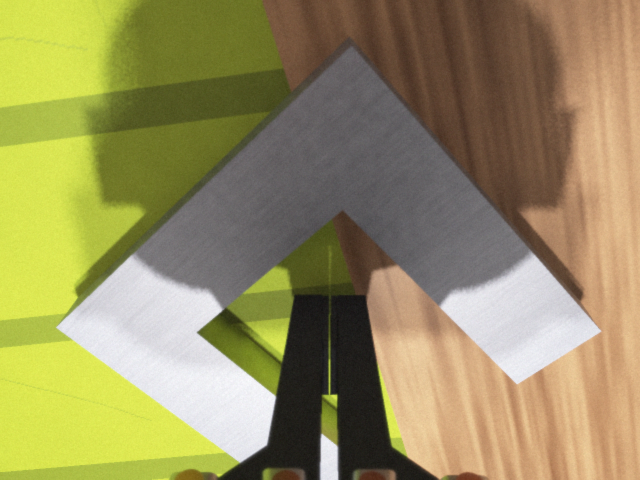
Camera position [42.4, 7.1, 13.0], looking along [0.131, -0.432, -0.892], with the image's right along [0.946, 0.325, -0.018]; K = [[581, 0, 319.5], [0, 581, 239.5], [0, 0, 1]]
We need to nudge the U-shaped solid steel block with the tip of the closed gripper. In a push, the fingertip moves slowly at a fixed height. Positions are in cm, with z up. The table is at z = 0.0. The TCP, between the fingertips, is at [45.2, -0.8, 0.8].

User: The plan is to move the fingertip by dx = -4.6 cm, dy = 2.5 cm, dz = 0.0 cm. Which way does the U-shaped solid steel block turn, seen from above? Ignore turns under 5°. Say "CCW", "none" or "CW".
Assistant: none
